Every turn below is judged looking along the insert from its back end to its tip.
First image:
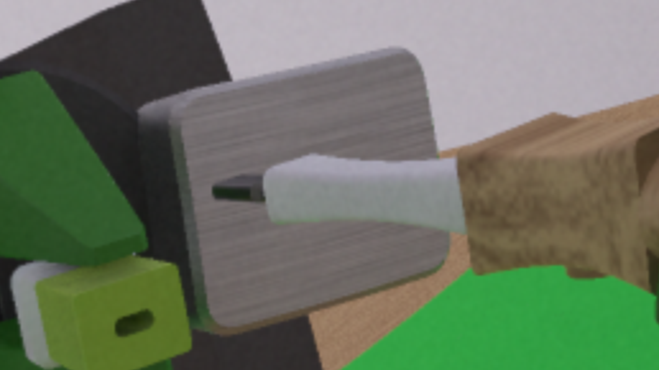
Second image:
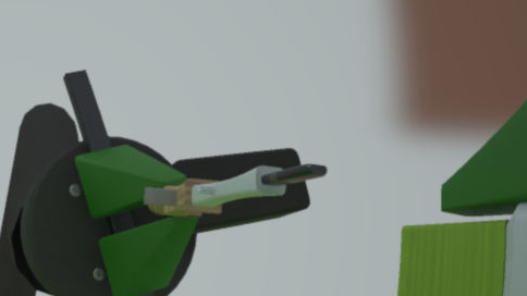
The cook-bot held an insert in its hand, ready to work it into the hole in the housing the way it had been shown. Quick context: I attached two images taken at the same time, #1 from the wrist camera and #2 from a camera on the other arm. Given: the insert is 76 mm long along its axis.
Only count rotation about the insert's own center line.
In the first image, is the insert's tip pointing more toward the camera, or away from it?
away
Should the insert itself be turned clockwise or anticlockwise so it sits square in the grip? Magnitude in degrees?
18.5 deg clockwise
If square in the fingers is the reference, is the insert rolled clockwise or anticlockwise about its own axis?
anticlockwise
